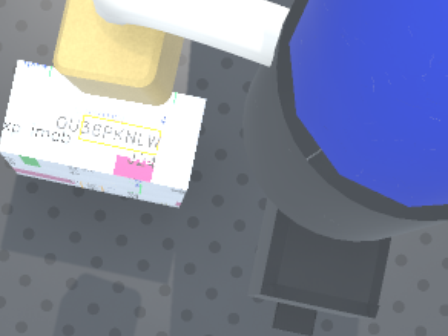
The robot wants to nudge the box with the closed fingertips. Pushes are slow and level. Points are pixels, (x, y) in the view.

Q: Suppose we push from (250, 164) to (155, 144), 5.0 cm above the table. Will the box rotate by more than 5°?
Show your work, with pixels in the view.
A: In the view, it goes mostly left.
The center of mass is at (104, 139). Projected to the push's height, it's at (103, 133).
The push's line passes through the center of mass.
Pushing left, through the center of mass, slides it with almost no turn.
Answer: No
